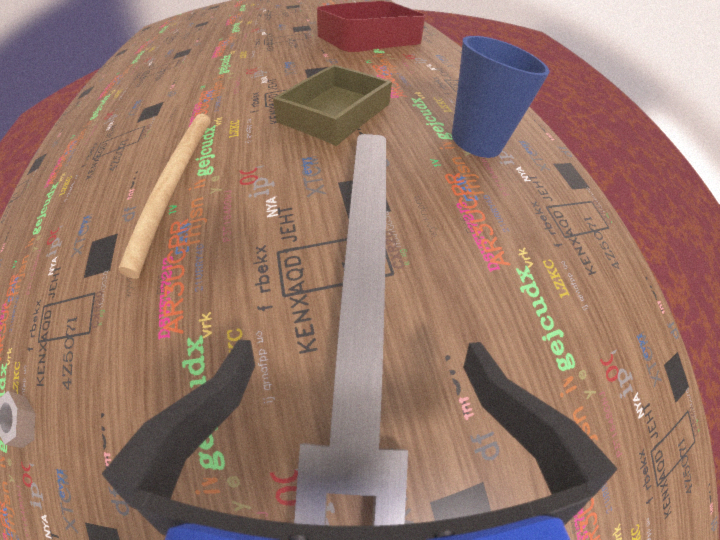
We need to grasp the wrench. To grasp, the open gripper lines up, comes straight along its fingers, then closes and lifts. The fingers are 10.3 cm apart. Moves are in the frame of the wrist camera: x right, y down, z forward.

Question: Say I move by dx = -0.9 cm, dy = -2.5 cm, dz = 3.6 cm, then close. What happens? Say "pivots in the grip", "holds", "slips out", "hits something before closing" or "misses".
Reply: holds
